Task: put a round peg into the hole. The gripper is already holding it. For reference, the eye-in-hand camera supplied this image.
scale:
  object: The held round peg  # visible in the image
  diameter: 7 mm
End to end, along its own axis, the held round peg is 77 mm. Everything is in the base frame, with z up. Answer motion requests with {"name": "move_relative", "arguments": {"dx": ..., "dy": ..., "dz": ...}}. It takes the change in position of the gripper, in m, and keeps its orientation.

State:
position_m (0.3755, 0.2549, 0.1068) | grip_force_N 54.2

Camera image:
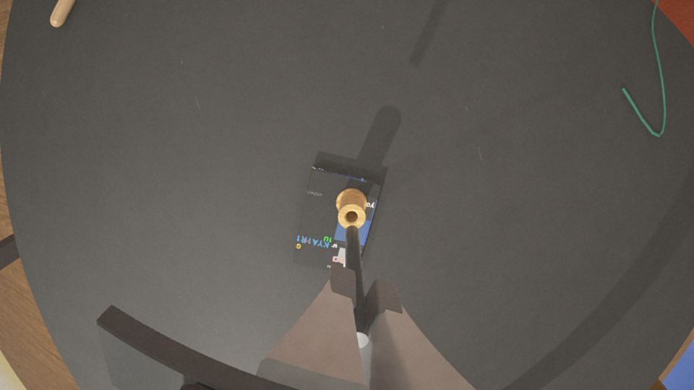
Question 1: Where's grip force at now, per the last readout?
54.2 N
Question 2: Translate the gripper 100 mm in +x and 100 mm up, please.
{"name": "move_relative", "arguments": {"dx": 0.1000, "dy": 0.0000, "dz": 0.1000}}
